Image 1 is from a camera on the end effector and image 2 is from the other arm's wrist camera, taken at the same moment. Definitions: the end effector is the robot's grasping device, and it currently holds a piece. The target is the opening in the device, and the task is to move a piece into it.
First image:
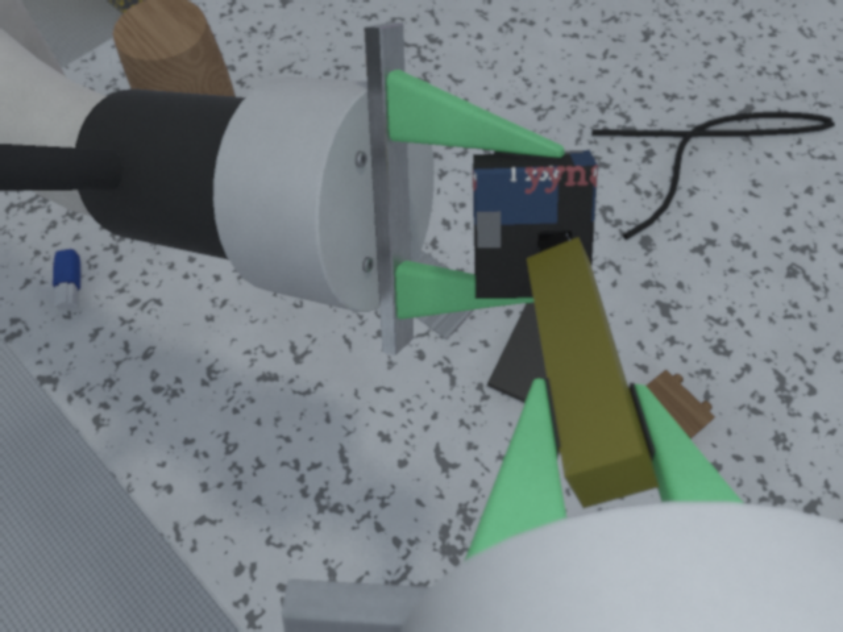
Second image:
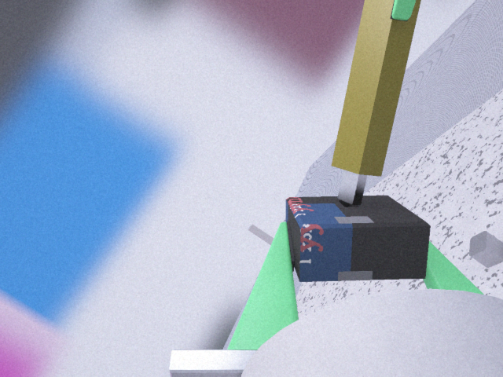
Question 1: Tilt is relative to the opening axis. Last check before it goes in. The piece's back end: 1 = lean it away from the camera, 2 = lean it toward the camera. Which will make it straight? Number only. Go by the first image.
2

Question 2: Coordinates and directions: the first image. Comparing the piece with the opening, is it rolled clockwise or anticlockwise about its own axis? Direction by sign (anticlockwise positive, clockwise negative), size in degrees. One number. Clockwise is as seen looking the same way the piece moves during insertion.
24.0

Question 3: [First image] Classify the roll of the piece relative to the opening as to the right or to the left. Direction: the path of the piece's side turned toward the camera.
left

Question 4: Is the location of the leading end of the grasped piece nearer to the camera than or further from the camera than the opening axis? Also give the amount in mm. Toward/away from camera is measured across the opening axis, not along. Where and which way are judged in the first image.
further, 0.1 mm

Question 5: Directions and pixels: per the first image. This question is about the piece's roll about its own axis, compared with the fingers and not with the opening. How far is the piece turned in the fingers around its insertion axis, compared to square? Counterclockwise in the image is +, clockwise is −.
30.1°

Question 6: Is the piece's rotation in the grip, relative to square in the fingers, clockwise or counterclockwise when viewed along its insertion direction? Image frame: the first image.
Counterclockwise
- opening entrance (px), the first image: (554, 239)
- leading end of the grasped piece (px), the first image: (554, 240)
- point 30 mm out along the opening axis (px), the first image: (565, 284)
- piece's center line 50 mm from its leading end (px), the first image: (582, 358)
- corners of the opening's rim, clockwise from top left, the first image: (537, 231), (572, 230), (571, 247), (537, 248)
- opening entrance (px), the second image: (348, 203)
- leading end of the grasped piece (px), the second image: (348, 201)
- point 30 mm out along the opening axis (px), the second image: (352, 115)
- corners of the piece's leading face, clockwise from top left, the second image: (337, 198), (345, 199), (360, 205), (352, 204)
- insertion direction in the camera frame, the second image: [0.01, 0.97, 0.24]
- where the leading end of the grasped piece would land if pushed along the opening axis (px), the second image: (348, 203)
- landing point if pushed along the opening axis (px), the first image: (553, 240)
